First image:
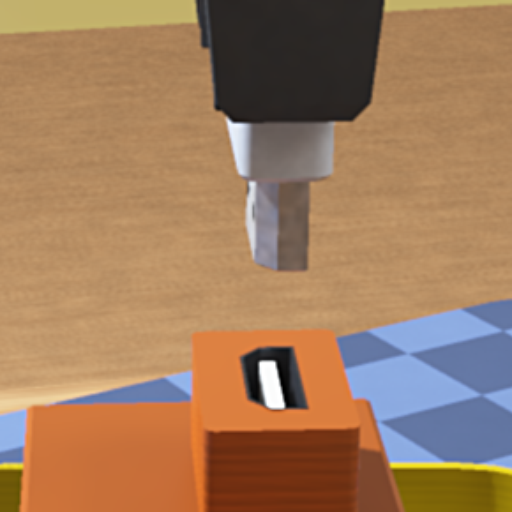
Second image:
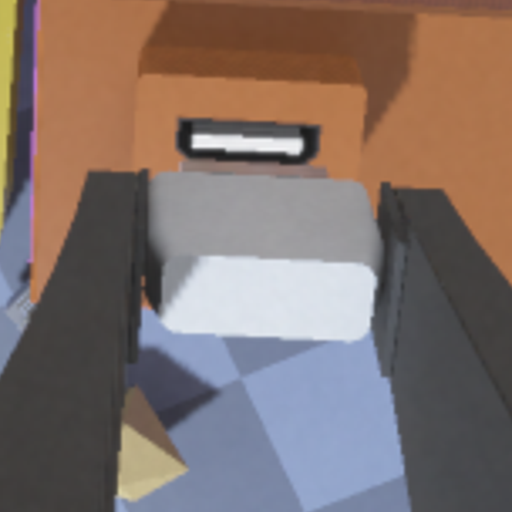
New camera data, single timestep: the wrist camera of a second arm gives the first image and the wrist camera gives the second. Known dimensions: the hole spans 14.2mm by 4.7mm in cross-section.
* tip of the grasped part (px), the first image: (275, 245)
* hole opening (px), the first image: (272, 377)
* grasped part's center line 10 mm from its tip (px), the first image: (277, 137)
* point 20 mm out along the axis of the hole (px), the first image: (275, 169)
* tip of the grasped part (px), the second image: (251, 184)
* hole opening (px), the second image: (247, 146)
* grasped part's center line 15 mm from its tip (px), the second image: (258, 236)
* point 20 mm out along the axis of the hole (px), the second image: (254, 208)
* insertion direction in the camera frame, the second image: [0.03, -0.44, 0.90]
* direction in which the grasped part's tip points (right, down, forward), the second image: [0.02, -0.44, 0.90]
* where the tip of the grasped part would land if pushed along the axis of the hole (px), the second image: (247, 145)
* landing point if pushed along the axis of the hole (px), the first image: (272, 377)
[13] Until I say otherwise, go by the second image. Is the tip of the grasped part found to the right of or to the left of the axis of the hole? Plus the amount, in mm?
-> 0.0 mm
